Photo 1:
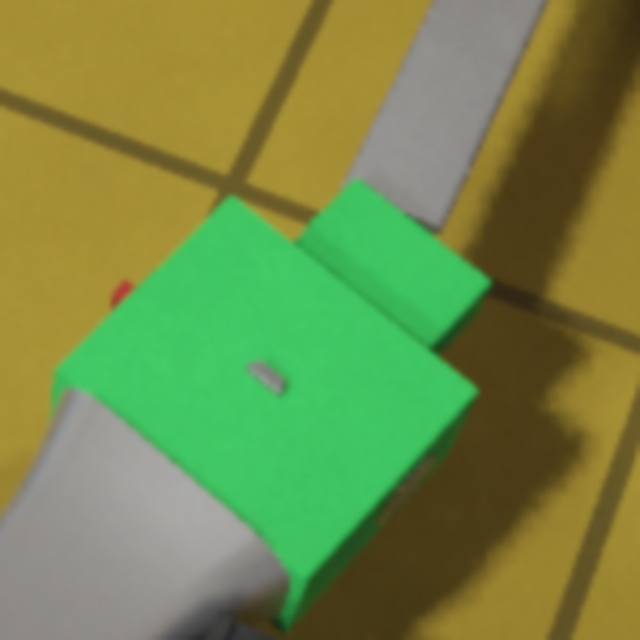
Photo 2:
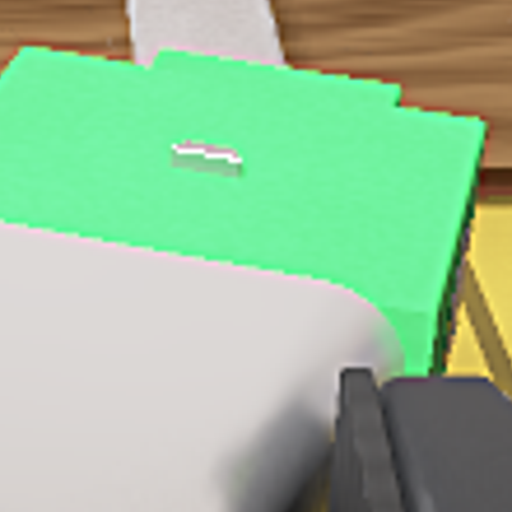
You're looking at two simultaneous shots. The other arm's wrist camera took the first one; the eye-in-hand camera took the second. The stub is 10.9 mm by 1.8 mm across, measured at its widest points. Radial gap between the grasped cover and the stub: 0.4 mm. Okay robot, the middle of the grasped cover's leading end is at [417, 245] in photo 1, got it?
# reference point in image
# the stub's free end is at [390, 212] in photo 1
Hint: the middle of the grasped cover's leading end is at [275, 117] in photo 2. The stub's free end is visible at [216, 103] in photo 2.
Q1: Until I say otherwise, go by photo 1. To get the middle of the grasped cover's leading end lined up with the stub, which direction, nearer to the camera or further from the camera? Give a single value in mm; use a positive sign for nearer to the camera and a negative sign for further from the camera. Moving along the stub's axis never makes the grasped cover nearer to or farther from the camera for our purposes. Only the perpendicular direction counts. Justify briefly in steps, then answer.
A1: Photo 1: leading end at [417, 245], stub at [390, 212]
Photo 2: leading end at [275, 117], stub at [216, 103]
Let g be the gap along the axis, d the offset away from photo 1's camera, and s the offset to the right in photo 1
s ≈ 3.8 mm
In photo 1 it looks 1.9 mm out along the axis: 0.86 g + 0.51 d - 0.01 s = 1.9
In photo 2 it looks 1.6 mm out along the axis: 0.42 g + 0.87 d + 0.26 s = 1.6
Solving: g = 2.6 mm, d = -0.5 mm
=> -0.5
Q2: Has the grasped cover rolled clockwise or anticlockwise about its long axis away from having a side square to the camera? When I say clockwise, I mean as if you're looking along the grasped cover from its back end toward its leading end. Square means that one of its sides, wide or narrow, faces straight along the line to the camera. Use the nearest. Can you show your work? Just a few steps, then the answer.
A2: Across its leading end, its midline runs from [350, 193] to [485, 298]
Square to the camera, that would run from [354, 186] to [480, 305]
So it's rolled about 11° anticlockwise
=> Anticlockwise
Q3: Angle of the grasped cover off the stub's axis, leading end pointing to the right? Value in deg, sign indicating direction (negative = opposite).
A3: 17
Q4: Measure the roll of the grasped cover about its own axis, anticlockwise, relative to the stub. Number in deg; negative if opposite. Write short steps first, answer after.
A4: Across its leading end, its midline runs from [350, 193] to [485, 298]
Matched to the stub, that would run from [350, 195] to [485, 297]
So it's rolled about 2° clockwise
=> -2
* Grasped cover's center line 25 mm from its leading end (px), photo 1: [253, 417]
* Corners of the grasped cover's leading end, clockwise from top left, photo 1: [356, 174], [493, 280], [477, 316], [344, 212]
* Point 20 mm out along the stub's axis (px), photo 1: [312, 376]
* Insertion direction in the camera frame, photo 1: [0.42, -0.79, 0.45]
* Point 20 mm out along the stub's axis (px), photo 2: [240, 238]
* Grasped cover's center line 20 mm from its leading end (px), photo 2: [212, 249]
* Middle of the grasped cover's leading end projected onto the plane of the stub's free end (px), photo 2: [271, 101]
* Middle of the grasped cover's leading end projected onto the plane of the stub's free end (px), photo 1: [426, 225]
